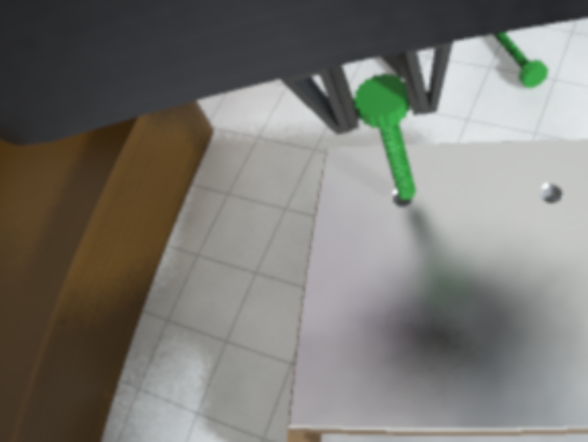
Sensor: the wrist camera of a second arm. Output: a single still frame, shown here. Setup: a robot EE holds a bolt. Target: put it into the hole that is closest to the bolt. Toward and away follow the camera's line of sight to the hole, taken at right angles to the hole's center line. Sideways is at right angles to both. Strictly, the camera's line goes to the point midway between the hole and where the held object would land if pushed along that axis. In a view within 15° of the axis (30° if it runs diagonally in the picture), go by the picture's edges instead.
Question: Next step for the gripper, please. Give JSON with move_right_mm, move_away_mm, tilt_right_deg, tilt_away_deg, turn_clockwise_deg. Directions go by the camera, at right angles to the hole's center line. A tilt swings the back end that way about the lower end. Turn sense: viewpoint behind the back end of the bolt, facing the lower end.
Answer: {"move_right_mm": -1.6, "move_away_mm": 2.5, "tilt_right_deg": -3, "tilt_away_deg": 1, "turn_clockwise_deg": 0}

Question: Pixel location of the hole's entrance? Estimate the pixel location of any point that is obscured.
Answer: (402, 197)

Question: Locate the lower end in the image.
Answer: (406, 192)

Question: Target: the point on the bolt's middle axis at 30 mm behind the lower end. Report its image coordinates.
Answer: (387, 120)

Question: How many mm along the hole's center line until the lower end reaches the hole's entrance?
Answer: 5.2 mm

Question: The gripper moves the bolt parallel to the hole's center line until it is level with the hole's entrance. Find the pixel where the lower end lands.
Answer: (410, 202)

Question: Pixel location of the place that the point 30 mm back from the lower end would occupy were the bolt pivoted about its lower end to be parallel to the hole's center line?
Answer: (381, 120)

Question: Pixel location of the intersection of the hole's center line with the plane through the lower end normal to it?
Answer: (398, 186)
